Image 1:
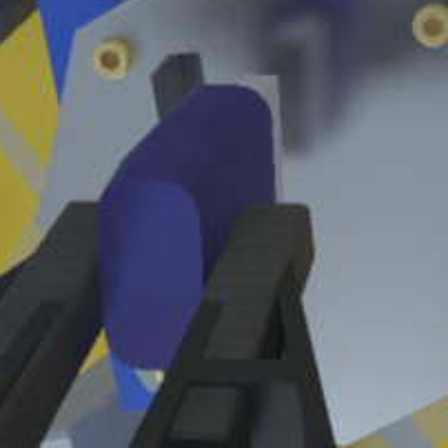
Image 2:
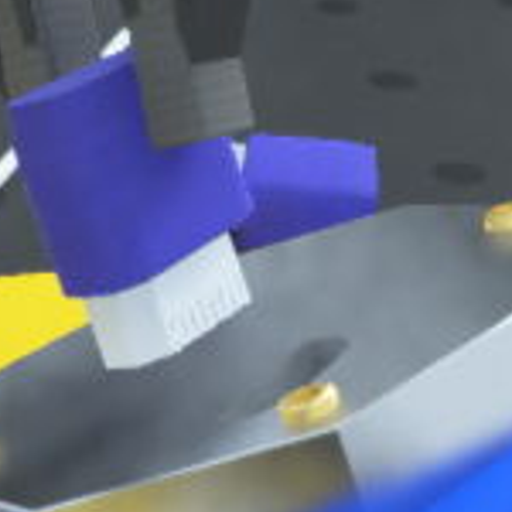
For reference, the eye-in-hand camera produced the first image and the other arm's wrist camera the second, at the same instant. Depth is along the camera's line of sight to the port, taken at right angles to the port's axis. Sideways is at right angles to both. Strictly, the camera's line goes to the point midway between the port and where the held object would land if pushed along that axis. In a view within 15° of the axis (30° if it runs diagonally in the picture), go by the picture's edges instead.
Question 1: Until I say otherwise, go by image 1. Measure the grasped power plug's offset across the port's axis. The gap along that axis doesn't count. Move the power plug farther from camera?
Yes
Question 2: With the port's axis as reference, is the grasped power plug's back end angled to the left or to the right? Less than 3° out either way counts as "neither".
neither
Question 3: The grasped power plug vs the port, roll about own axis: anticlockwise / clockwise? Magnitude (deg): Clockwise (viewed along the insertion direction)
Clockwise, 7°
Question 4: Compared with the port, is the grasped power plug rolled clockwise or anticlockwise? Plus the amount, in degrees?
Clockwise, 7°
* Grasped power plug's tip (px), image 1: [254, 138]
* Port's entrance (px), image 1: [184, 116]
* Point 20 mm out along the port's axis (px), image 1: [123, 181]
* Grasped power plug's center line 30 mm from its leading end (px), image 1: [167, 255]
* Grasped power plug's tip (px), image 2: [188, 329]
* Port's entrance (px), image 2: [292, 374]
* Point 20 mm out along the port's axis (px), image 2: [238, 217]
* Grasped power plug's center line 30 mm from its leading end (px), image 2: [109, 100]
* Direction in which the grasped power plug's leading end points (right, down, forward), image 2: [0.32, 0.95, 0.06]
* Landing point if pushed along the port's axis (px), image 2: [206, 381]
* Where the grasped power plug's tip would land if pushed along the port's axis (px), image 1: [269, 117]
